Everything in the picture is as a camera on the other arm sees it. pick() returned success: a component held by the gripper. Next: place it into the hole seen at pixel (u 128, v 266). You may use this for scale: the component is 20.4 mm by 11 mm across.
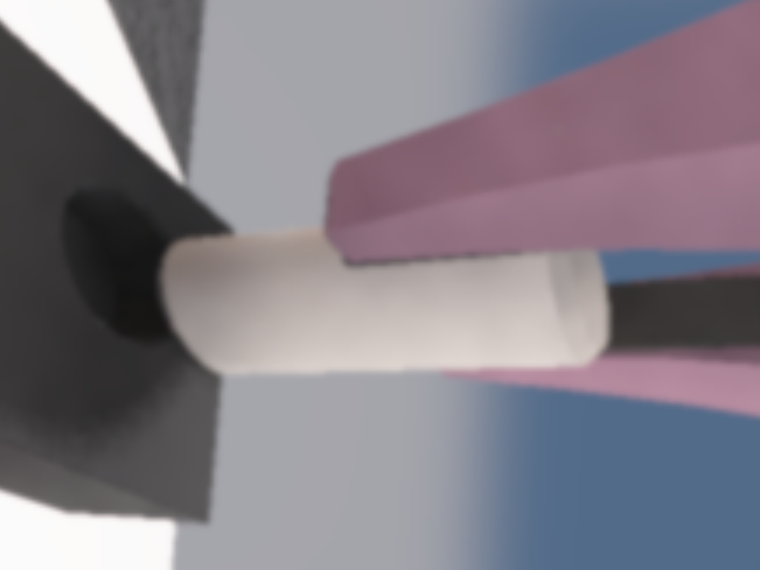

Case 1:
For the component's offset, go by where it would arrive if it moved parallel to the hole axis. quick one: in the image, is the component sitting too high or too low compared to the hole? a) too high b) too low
b

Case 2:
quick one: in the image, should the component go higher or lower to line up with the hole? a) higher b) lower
a

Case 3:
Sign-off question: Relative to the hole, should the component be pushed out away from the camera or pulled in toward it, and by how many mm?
In toward the camera, 12.8 mm

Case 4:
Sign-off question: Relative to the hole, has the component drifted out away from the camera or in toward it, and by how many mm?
Out away from the camera, 12.8 mm

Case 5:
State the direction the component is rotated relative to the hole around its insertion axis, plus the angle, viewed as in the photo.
clockwise, 3°
